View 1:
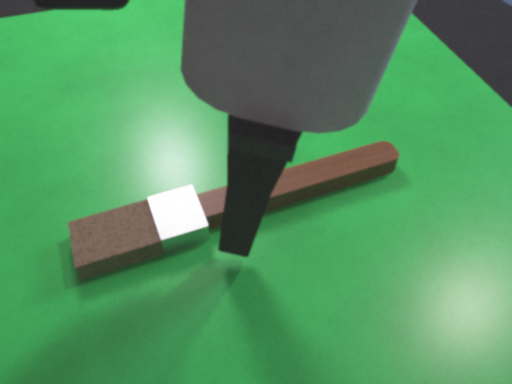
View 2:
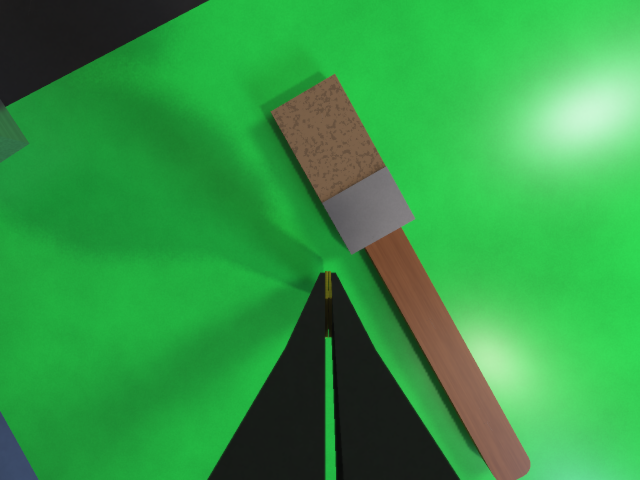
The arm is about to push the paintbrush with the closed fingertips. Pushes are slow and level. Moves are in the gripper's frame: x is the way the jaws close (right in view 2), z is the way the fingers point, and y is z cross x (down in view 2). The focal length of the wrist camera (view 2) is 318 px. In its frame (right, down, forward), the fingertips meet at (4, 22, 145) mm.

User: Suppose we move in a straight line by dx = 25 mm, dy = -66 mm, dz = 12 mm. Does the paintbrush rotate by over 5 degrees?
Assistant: Yes
